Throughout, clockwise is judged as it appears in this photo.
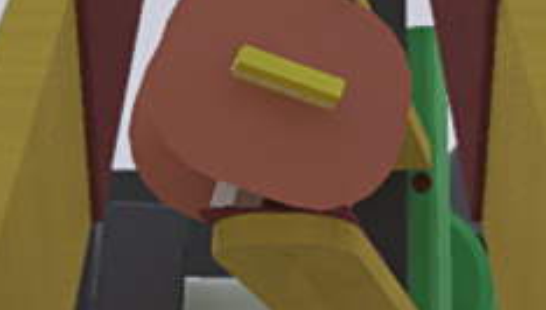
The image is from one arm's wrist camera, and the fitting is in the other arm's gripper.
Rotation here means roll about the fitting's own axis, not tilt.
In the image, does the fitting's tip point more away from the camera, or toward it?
toward

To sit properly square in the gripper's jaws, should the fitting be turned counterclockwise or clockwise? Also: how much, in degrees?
counterclockwise, 14 degrees

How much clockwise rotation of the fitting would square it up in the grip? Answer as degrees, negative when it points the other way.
-14
